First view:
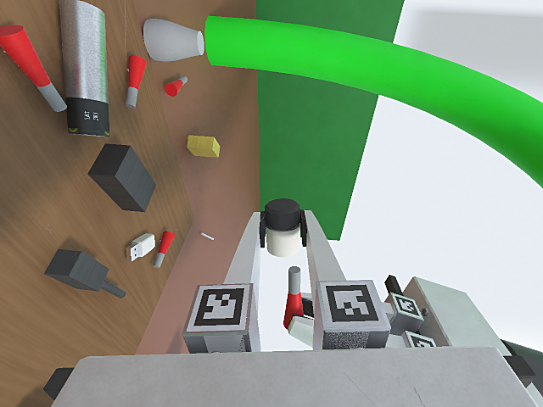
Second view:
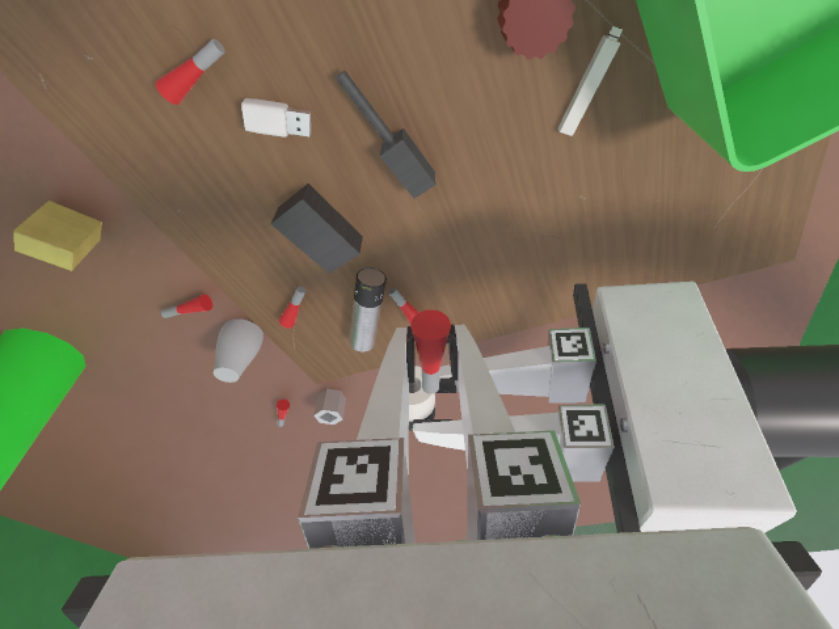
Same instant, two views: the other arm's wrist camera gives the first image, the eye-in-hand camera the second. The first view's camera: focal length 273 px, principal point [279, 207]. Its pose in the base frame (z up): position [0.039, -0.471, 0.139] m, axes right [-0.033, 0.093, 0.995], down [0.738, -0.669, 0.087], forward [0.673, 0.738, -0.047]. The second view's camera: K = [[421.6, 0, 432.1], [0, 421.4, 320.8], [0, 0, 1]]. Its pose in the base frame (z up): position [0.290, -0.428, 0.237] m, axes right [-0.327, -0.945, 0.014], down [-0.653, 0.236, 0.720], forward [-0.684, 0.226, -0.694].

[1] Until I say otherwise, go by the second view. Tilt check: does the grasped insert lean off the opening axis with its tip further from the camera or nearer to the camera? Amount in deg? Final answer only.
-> nearer, 1°

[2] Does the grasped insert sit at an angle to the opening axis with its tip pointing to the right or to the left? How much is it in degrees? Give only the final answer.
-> left, 1°

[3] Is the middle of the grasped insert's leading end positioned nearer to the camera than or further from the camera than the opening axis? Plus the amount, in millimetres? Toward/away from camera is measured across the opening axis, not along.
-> nearer, 6.7 mm

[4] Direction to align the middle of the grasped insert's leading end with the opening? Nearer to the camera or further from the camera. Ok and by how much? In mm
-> further, 6.7 mm
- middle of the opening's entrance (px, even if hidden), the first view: [283, 247]
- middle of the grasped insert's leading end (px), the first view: [294, 269]
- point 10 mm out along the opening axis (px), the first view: [284, 262]
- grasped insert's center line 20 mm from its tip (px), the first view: [294, 299]
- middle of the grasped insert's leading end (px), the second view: [430, 386]
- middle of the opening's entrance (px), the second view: [412, 384]
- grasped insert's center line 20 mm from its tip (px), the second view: [430, 357]
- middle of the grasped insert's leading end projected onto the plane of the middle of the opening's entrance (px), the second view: [431, 397]
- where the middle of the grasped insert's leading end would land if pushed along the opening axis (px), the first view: [294, 255]
